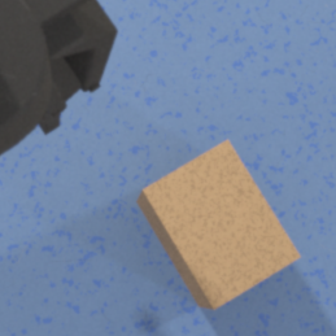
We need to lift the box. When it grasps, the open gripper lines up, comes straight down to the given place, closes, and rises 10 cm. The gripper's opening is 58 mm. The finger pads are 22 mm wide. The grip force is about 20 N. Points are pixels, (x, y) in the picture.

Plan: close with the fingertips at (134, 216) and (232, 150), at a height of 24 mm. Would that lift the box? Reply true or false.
true
